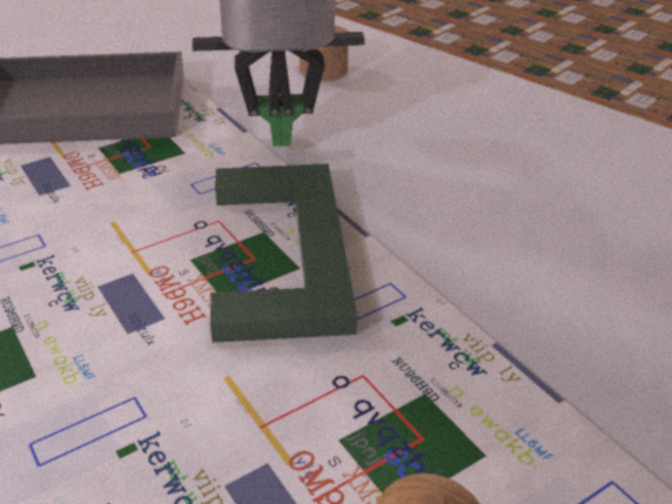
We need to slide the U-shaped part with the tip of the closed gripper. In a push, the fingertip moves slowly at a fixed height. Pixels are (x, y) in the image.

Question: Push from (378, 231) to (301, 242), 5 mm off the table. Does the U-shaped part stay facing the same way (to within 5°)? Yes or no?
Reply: Yes
